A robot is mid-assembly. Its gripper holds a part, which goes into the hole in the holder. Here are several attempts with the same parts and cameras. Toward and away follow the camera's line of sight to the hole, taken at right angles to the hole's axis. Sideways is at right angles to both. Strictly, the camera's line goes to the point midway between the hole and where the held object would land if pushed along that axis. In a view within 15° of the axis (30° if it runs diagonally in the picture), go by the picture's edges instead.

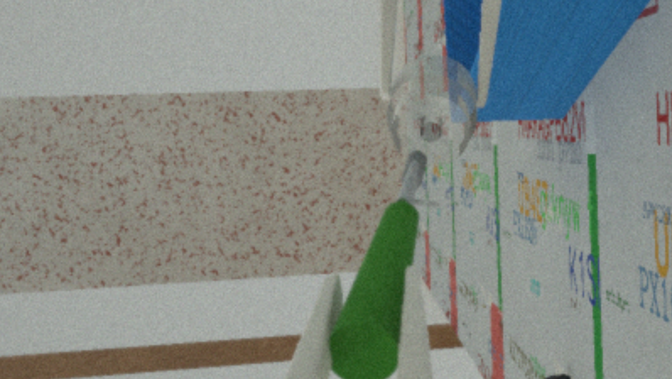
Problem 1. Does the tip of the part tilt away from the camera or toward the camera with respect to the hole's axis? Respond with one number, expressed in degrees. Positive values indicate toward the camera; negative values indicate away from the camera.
4
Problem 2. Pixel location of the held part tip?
(417, 159)
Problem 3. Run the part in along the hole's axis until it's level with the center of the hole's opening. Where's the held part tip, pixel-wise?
(419, 137)
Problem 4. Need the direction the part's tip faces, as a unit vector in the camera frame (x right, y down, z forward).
[-0.02, -0.39, 0.92]
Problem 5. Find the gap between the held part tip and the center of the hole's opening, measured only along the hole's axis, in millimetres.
11.5

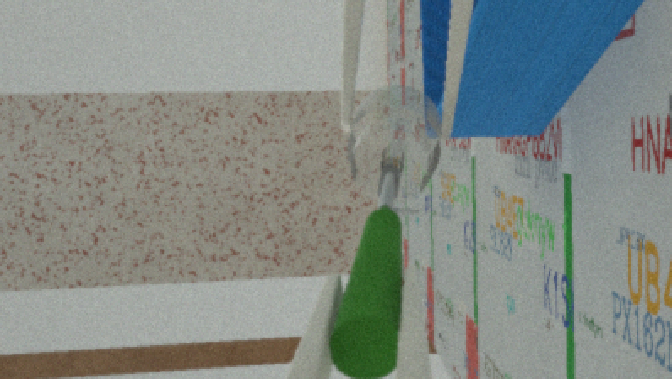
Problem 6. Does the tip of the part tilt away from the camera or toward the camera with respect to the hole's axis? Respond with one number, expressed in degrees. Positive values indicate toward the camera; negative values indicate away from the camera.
0
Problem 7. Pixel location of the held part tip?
(390, 172)
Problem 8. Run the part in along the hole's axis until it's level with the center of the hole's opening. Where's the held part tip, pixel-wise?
(391, 167)
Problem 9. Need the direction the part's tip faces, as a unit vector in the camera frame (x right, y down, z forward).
[-0.12, -0.34, 0.93]
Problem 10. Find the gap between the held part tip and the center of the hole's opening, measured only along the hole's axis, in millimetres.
2.9

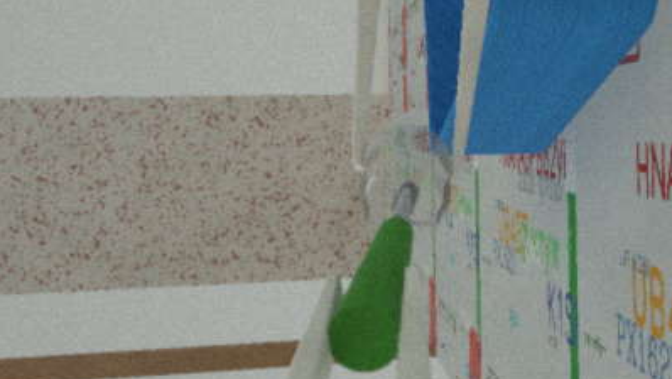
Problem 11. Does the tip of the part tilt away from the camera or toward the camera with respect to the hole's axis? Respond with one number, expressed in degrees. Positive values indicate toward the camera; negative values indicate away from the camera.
-4
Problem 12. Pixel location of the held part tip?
(408, 190)
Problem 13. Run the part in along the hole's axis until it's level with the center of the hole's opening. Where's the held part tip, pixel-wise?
(409, 183)
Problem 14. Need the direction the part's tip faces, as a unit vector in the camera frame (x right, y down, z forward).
[-0.06, -0.26, 0.96]
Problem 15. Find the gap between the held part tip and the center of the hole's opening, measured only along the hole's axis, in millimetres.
3.6

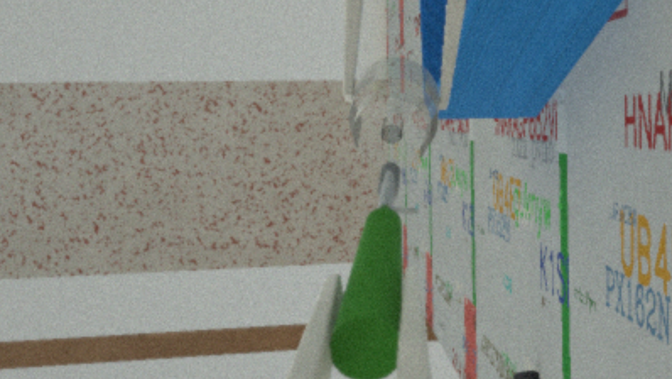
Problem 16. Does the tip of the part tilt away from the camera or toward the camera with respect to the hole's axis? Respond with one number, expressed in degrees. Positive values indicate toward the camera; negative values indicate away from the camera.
0
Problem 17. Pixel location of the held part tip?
(390, 171)
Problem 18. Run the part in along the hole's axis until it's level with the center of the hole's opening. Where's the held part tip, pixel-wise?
(394, 141)
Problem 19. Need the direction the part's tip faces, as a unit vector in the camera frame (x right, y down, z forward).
[-0.12, -0.34, 0.93]
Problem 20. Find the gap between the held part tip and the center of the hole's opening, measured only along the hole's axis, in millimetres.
15.4

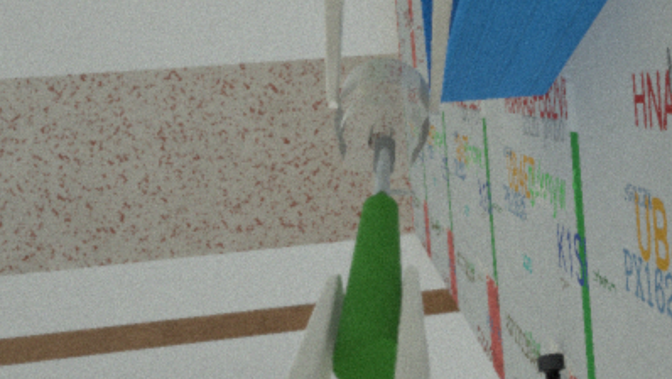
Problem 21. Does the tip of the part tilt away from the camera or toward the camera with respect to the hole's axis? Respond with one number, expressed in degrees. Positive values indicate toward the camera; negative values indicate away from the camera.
6
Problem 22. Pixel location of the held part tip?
(385, 144)
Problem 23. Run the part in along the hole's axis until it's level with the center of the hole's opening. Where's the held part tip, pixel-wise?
(386, 139)
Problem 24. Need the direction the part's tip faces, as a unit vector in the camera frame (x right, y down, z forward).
[-0.13, -0.46, 0.88]
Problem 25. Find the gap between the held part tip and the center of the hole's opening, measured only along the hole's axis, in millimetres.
2.1

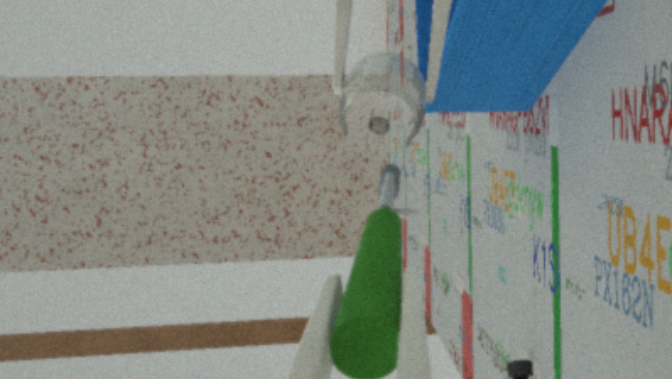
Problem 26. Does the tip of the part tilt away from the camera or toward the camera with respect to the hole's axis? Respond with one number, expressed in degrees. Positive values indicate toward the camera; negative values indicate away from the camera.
-1
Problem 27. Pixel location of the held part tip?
(390, 172)
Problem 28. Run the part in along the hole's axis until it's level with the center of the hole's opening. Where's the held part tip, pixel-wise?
(397, 124)
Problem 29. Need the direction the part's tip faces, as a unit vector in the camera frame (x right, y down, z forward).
[-0.12, -0.34, 0.93]
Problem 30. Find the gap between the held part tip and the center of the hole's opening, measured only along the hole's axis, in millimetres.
25.4

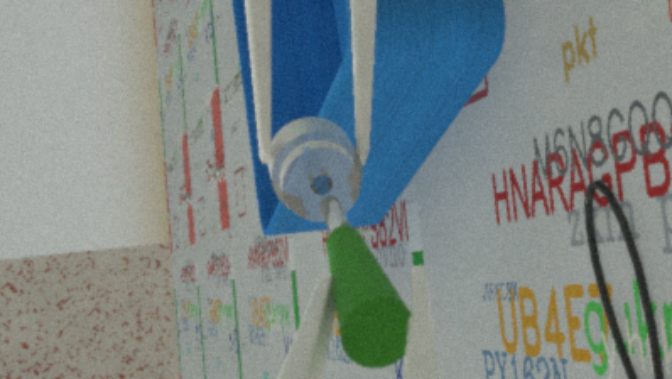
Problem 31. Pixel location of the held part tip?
(329, 205)
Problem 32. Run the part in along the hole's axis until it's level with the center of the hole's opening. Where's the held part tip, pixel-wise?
(321, 184)
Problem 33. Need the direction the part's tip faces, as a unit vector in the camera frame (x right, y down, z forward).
[-0.33, -0.21, 0.92]
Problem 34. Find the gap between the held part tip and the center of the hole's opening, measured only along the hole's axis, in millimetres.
14.5

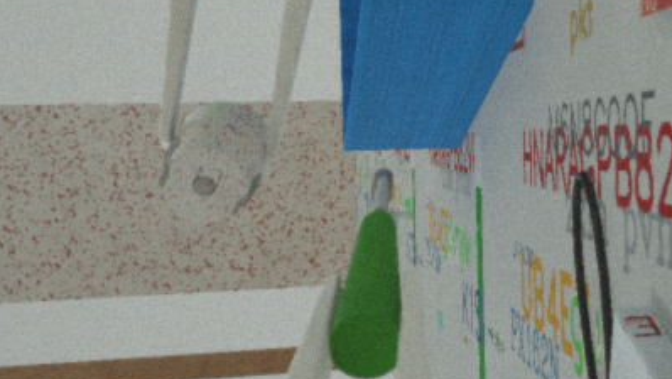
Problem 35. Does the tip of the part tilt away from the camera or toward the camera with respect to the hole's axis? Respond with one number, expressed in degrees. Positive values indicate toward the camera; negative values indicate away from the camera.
-1
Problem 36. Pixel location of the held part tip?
(383, 177)
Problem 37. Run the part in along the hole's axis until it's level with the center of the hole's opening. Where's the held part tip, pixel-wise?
(383, 177)
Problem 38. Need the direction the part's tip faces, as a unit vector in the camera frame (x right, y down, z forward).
[-0.14, -0.32, 0.94]
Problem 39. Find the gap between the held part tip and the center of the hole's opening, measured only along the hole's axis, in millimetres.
0.2
